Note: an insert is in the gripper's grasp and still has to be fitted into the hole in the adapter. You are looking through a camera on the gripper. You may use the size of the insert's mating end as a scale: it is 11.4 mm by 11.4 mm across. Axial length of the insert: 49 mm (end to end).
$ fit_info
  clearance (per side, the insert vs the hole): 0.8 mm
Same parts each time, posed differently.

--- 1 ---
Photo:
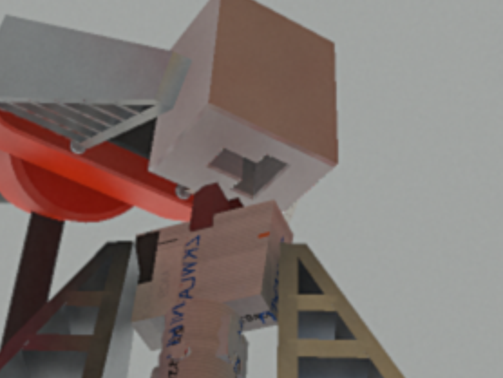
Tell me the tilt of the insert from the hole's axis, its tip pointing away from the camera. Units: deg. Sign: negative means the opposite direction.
7
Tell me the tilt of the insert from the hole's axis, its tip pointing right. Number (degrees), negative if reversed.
1
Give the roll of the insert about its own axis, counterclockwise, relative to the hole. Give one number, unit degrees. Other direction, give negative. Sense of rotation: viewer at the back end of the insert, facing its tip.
-35
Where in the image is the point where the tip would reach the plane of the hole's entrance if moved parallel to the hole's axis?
x=220, y=170
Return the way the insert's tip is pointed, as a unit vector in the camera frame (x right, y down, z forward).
[0.08, -0.61, 0.79]

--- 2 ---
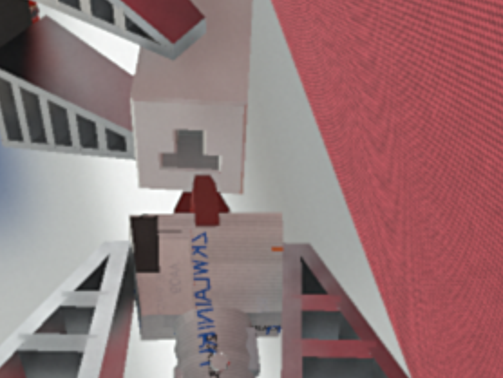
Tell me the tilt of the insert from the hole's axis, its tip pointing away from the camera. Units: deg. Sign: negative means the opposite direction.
1
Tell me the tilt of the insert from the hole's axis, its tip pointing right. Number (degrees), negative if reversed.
-8
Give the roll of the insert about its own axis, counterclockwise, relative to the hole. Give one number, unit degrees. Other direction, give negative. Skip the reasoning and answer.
-4
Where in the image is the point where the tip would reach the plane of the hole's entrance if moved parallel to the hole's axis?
x=207, y=121
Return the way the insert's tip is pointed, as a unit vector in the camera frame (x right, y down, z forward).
[-0.08, -0.70, 0.71]
